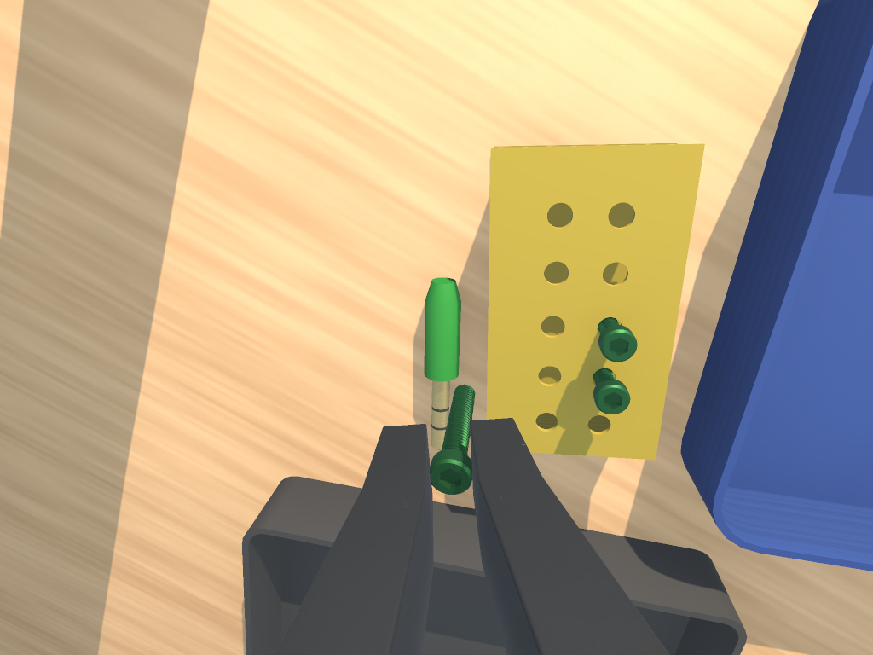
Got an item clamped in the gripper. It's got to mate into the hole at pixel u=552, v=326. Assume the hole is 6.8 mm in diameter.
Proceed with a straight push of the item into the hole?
No. Shift the item 24.6 mm to the right and 13.2 mm nearer to the camera. Then push it straight in.
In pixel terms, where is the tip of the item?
[464, 393]
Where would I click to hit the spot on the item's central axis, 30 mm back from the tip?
[452, 461]
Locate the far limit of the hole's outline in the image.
[552, 337]
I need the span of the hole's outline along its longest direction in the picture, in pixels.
24 px
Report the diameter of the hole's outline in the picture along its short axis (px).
22 px
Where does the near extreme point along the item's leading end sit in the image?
[464, 384]
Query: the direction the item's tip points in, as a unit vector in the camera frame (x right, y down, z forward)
[0.13, -0.38, 0.92]
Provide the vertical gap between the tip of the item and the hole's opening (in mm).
17.2 mm
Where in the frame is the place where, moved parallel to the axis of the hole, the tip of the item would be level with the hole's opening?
[469, 366]
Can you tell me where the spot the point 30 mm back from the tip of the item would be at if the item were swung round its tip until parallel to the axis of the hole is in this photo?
[452, 457]
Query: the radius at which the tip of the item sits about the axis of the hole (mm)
27.9 mm
